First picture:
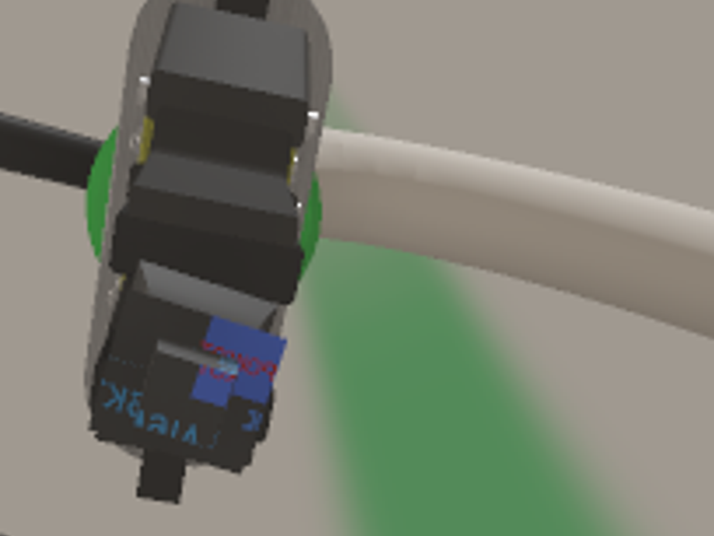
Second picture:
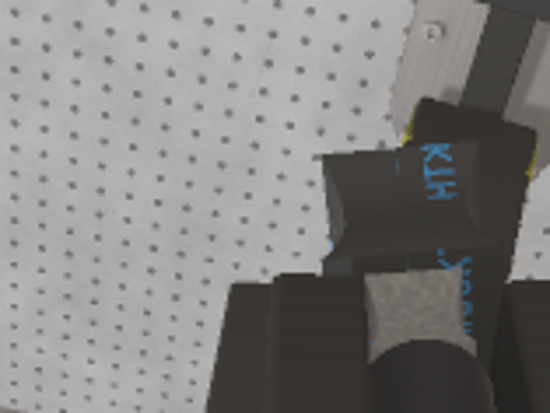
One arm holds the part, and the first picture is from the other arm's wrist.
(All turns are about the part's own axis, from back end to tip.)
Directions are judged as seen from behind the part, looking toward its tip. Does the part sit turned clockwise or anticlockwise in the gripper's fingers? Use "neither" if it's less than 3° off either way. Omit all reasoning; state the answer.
Anticlockwise
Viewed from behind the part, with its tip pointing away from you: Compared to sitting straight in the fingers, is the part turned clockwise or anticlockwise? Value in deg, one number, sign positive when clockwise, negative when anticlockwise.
-7
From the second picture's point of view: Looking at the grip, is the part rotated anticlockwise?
Yes
